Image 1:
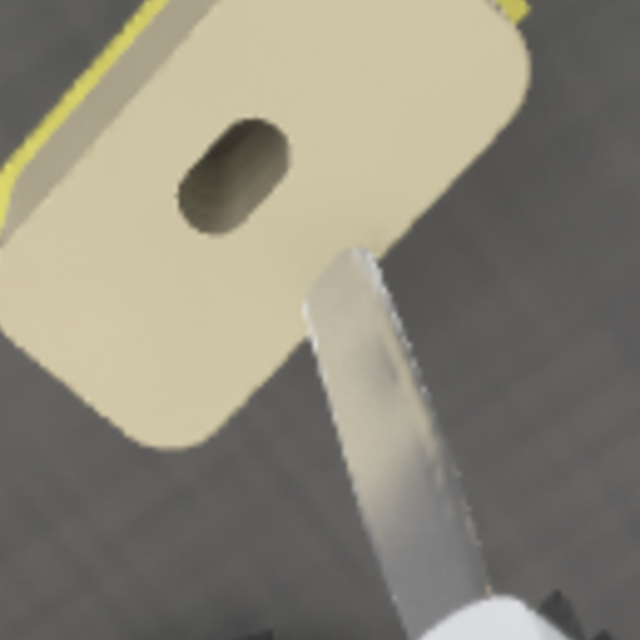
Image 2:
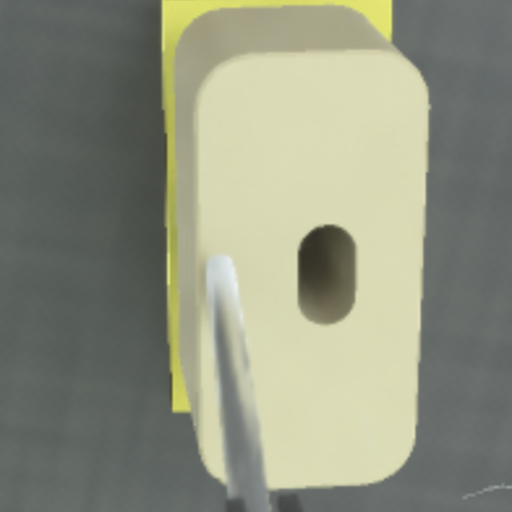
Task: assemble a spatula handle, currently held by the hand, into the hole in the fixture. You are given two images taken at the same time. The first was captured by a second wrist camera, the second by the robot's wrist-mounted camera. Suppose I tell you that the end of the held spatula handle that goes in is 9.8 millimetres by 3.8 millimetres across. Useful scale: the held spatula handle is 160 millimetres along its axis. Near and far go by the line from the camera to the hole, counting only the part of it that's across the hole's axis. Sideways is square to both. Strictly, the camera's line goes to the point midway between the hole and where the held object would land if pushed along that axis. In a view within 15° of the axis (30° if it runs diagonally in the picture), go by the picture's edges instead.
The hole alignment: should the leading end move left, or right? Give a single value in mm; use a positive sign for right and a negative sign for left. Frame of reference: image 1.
-9.1
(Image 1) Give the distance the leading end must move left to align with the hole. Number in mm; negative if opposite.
9.1
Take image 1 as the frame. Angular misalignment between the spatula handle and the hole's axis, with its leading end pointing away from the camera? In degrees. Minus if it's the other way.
-2
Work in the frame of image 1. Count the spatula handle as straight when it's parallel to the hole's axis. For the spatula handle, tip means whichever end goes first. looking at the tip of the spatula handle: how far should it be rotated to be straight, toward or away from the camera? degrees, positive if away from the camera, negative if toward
+2°
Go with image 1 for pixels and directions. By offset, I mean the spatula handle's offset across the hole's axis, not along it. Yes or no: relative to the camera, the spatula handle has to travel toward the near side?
Yes
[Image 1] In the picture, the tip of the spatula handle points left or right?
left
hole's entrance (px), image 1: x=234, y=177
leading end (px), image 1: x=334, y=273
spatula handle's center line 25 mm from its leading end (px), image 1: x=361, y=352
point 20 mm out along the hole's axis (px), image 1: x=238, y=226
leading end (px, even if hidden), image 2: x=219, y=281
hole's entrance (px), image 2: x=326, y=275
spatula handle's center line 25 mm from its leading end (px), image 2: x=228, y=343
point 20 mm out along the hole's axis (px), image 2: x=350, y=322
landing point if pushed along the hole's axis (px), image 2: x=218, y=278
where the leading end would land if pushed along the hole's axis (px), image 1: x=334, y=269
